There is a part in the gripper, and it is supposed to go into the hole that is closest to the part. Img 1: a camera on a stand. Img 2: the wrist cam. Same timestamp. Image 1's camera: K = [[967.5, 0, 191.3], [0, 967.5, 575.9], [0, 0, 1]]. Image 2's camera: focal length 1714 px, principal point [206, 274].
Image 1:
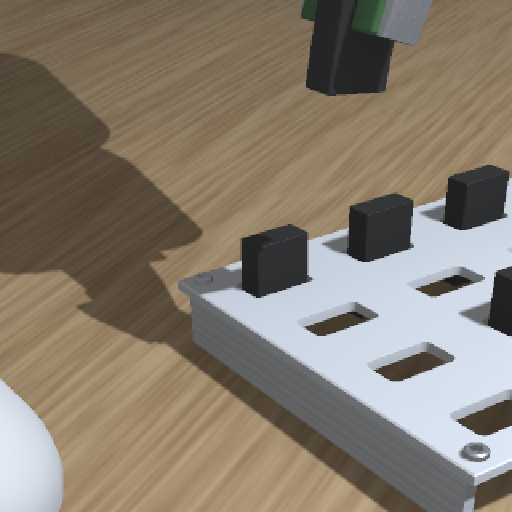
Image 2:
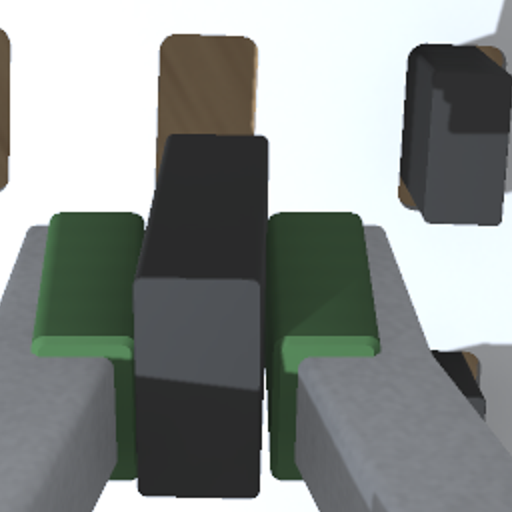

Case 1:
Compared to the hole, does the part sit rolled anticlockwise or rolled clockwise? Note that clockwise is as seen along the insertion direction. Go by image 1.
Anticlockwise
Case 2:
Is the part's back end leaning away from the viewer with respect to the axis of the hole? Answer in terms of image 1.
Yes
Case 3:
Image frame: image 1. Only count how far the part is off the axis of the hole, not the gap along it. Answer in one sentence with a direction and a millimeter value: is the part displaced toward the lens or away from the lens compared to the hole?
It is displaced 1 mm away from the lens.
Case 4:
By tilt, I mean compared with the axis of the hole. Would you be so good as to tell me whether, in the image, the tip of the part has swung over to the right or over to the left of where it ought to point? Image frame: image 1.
It has swung 7.8° over to the left.
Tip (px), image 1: [345, 89]
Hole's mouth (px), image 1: [337, 318]
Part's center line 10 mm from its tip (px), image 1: [353, 40]
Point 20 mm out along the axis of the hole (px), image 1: [340, 244]
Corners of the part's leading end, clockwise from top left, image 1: [303, 86], [360, 82], [386, 92], [328, 96]
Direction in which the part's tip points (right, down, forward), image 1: [-0.08, 0.78, 0.62]
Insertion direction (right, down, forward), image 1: [0.06, 0.76, 0.65]
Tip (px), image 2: [217, 228]
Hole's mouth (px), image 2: [206, 119]
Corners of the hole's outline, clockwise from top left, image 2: [159, 32], [259, 36], [251, 204], [154, 200]
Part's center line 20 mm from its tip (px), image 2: [206, 321]
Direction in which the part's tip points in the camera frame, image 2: [0.05, -0.38, 0.92]
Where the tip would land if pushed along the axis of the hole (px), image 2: [214, 121]
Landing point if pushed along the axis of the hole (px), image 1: [336, 317]
